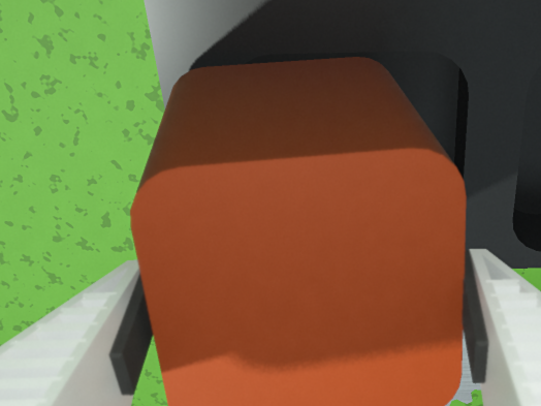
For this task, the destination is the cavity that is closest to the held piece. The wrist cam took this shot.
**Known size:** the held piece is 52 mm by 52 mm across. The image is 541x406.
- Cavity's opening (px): (351, 164)
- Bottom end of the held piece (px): (291, 171)
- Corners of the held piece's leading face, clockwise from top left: (162, 69), (395, 54), (399, 257), (197, 277)
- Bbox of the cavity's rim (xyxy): [223, 50, 471, 259]
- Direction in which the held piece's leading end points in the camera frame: [-0.15, -0.48, 0.87]
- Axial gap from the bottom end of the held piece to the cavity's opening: 6.5 mm
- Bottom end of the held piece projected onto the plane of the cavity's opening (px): (292, 159)
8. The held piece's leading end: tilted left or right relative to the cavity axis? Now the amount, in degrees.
Left, 6°
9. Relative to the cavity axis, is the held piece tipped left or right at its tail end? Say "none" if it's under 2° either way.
Right
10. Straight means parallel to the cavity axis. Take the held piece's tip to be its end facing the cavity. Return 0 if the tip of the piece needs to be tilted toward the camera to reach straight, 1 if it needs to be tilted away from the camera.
0
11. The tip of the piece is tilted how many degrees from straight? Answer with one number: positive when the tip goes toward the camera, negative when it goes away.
-9°
